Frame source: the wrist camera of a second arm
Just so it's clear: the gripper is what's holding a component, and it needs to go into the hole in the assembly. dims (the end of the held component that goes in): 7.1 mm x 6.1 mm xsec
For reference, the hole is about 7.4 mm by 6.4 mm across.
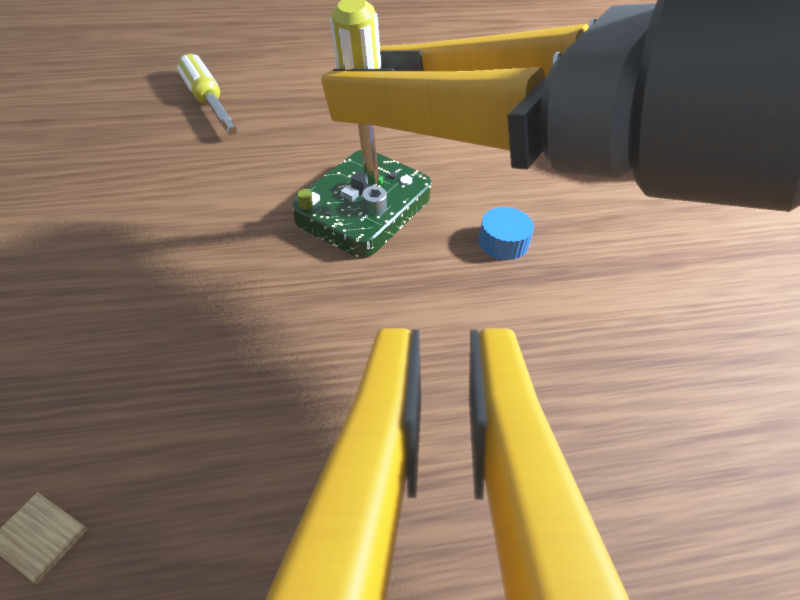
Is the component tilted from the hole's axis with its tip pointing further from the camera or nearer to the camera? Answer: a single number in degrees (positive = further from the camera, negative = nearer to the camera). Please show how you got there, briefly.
If it were straight, the component would be seen about 52° from end-on
It's seen about 45° from end-on
Its upper end leans 52 - 45 = 7° nearer to the camera, so its tip points further from the camera
So: 7
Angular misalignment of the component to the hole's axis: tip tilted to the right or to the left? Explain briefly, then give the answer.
Tip at (372, 180)
50 mm back along its center line: (362, 96)
If it were straight, that would be at (372, 87)
The difference has a component of 9.5 px to the left
At about 2.32 px/mm, that's 9.5 / 2.32 = 4.1 mm
Its upper end leans asin(4.1 / 50) = 5° that way, so its tip points to the right
So: Right
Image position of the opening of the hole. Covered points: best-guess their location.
(374, 193)
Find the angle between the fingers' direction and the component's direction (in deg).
74
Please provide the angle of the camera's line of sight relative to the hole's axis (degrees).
51
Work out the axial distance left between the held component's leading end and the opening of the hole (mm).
7.2
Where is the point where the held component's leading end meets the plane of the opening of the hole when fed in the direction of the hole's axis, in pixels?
(372, 192)
